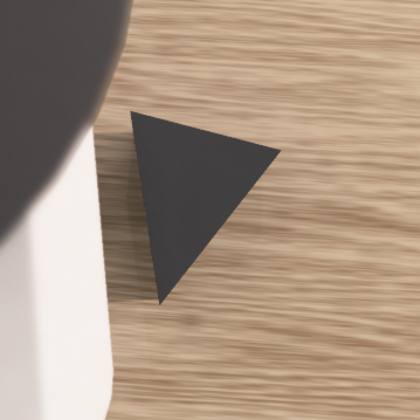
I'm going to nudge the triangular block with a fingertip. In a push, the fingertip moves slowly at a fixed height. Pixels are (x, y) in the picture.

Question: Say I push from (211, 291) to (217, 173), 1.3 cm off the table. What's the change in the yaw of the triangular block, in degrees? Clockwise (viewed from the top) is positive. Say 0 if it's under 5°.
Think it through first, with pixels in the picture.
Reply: In the picture, it goes mostly up.
The center of mass is at (187, 193).
The push's line passes right of the center of mass.
Pushing up, right of the center of mass, turns it counterclockwise.
Answer: -13
